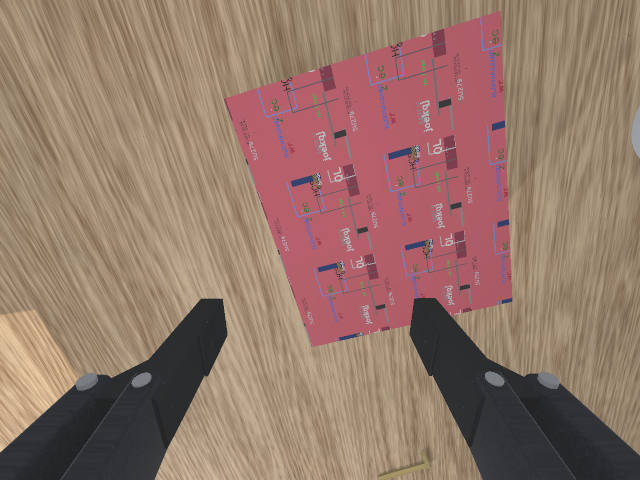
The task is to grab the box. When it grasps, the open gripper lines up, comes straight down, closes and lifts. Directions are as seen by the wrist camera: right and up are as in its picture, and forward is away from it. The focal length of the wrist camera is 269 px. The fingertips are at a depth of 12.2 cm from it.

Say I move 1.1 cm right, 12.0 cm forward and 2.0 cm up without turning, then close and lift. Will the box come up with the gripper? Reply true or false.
false
